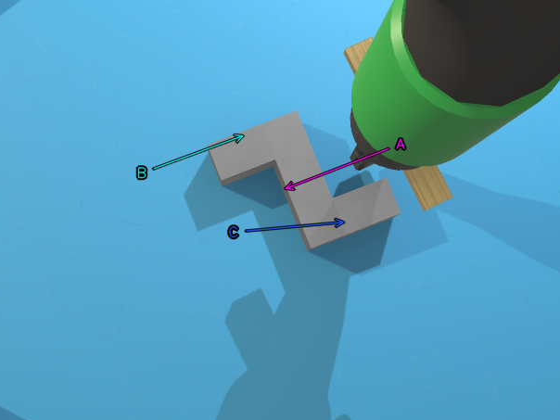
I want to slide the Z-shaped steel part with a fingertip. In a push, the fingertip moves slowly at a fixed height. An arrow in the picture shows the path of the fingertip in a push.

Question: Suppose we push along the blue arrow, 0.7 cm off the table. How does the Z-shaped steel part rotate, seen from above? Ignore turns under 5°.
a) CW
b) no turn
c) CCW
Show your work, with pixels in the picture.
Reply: The push goes from (246, 230) to (343, 222).
In the picture, it goes mostly right.
The center of mass is at (302, 181).
The push's line passes below the center of mass.
Pushing right, below the center of mass, turns it counterclockwise.
Answer: c
